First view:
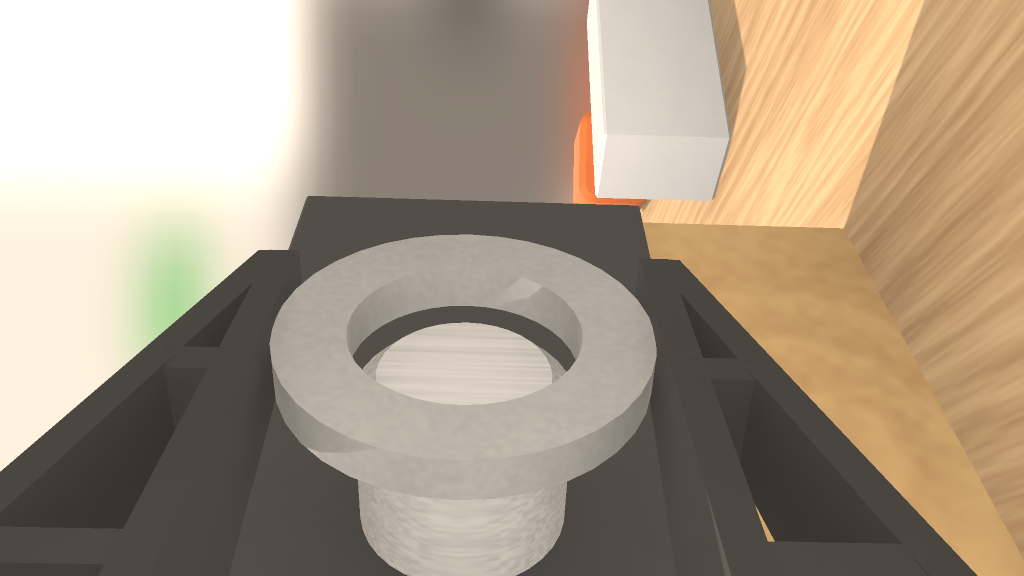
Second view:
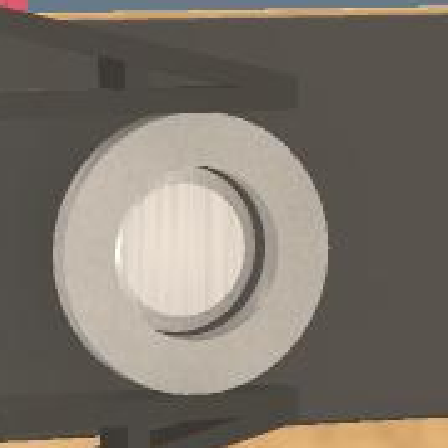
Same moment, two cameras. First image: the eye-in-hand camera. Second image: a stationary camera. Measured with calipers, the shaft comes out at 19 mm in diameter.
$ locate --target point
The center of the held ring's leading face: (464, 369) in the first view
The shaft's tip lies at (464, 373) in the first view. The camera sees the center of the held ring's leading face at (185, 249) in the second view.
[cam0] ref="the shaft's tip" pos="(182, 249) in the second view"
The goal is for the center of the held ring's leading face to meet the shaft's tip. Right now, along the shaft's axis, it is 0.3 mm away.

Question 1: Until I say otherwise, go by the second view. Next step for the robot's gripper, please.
It's lined up and straight, so push it straight on.
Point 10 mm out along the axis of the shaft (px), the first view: (465, 273)
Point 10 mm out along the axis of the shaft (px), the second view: (213, 258)
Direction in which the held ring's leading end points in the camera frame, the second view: [-0.34, -0.03, 0.94]
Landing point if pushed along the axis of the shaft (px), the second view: (184, 249)
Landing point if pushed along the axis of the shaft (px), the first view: (464, 372)
